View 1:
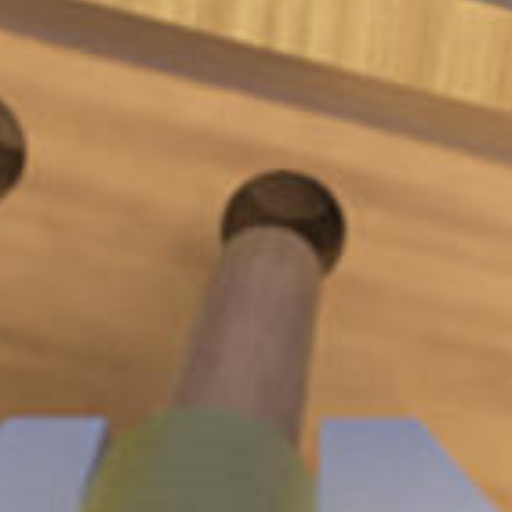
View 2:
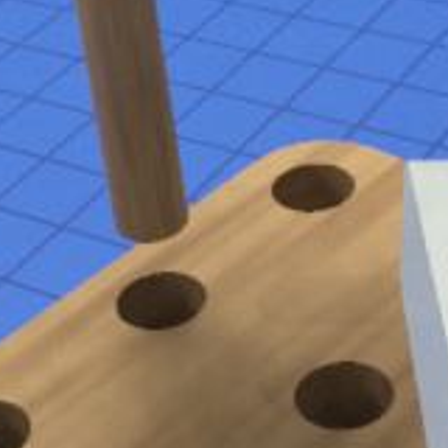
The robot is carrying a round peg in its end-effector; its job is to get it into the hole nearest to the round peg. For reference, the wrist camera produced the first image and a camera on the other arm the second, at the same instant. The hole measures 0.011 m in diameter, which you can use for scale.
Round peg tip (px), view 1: (267, 279)
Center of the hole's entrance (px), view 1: (283, 231)
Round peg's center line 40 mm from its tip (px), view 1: (216, 471)
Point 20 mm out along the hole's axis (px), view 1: (269, 296)
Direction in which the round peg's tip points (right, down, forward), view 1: [0.02, -0.24, 0.97]
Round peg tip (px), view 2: (152, 220)
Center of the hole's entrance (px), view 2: (161, 300)
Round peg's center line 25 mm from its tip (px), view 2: (120, 34)
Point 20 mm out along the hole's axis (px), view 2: (139, 161)
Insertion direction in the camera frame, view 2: [0.11, 0.88, 0.46]
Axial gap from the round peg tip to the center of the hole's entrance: 12.4 mm
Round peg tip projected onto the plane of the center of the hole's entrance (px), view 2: (165, 305)
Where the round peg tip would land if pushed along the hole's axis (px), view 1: (276, 241)
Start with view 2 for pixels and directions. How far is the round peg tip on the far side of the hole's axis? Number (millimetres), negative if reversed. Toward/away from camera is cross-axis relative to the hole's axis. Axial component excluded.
-1.0
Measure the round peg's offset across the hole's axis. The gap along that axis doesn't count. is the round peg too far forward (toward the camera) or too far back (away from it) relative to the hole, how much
too far forward, 1.0 mm
